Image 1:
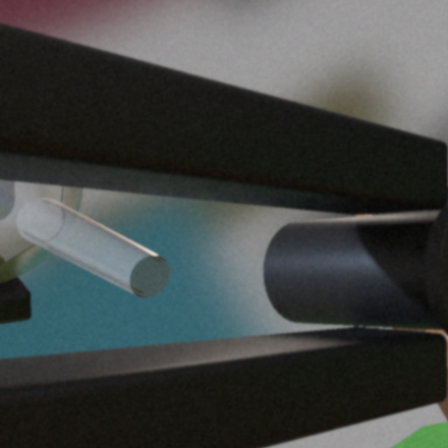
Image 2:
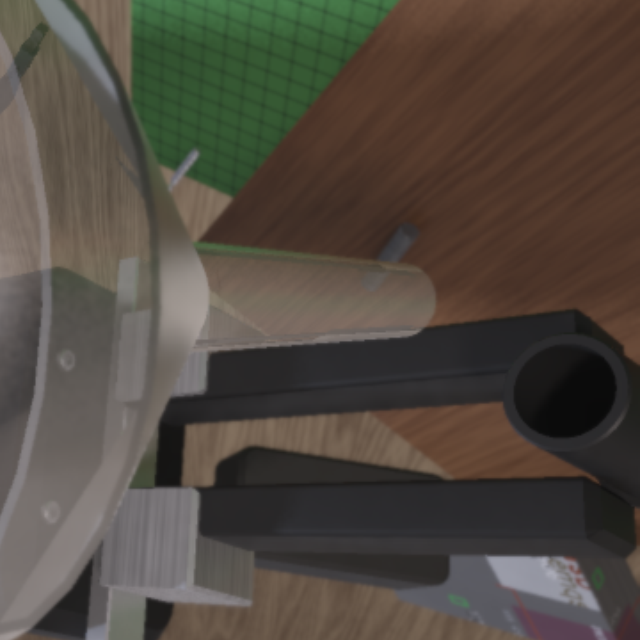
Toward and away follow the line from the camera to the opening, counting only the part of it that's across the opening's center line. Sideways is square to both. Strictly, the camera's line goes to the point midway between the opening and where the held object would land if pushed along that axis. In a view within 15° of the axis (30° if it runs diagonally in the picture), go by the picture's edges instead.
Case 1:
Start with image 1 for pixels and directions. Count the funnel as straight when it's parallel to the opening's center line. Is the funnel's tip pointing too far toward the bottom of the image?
Yes

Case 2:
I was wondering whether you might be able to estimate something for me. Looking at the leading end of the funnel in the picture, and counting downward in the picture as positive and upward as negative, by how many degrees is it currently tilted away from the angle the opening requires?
+18°

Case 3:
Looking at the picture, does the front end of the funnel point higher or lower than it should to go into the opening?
lower

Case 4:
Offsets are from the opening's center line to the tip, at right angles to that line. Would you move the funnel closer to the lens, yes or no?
No
